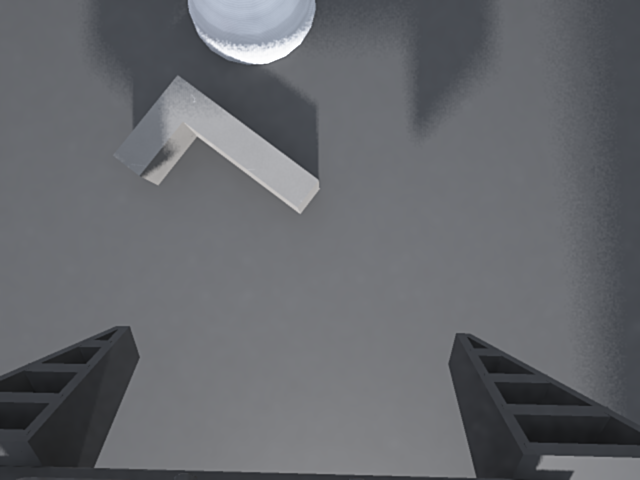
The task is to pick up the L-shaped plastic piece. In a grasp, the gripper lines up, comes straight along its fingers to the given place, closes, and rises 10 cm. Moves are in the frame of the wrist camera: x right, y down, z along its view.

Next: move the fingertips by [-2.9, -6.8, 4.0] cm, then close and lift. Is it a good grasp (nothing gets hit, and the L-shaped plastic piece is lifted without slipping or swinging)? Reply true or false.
true

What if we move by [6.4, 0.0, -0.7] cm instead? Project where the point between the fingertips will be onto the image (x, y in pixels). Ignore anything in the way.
[501, 351]
